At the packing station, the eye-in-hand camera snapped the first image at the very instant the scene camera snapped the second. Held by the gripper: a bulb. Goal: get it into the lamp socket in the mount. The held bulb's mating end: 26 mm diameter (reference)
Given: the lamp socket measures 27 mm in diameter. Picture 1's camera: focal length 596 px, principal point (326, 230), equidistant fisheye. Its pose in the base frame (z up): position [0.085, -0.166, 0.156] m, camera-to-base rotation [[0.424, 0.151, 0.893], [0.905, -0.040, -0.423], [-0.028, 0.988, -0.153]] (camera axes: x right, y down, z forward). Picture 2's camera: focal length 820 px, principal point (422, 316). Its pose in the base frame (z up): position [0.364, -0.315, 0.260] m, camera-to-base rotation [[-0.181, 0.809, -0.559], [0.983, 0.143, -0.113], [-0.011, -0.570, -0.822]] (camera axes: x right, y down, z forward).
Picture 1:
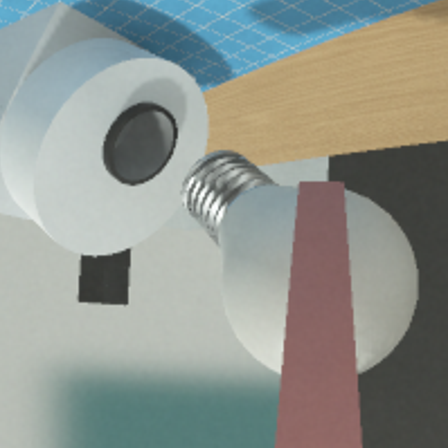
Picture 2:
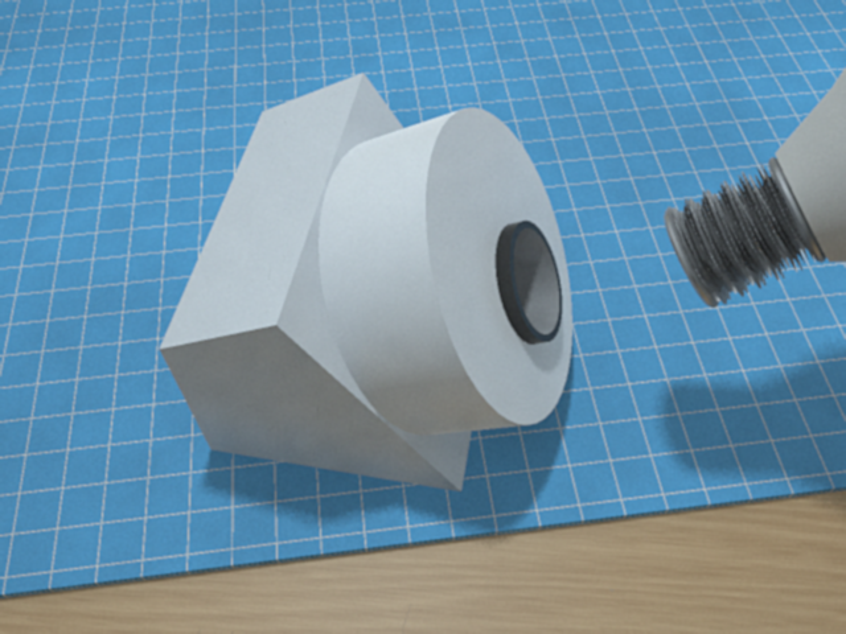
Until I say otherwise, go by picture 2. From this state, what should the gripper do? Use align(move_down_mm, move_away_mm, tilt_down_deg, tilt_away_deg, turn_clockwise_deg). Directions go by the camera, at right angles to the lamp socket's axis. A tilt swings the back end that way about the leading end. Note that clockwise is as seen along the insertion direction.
align(-1.9, -1.0, 14, -4, 0)
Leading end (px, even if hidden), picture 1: (215, 183)
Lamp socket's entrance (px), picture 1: (144, 146)
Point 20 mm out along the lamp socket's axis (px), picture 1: (179, 168)
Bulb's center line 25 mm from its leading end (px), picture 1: (255, 222)
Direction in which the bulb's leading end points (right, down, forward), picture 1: [-0.60, -0.51, 0.62]
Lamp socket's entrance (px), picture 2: (537, 281)
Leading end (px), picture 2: (687, 259)
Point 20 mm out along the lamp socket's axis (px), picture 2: (614, 265)
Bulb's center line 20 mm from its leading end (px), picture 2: (774, 220)
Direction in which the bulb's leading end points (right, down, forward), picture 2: [-0.80, 0.40, 0.44]
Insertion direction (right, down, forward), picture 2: [-0.85, 0.16, 0.51]
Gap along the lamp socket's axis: 0.0366 m
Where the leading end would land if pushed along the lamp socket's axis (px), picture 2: (540, 288)
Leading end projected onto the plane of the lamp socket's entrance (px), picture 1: (148, 141)
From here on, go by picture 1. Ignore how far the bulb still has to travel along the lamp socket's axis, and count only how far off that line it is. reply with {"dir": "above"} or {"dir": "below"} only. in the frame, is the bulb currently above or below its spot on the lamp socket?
{"dir": "above"}
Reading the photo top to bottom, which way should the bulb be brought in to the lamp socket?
Toward the bottom
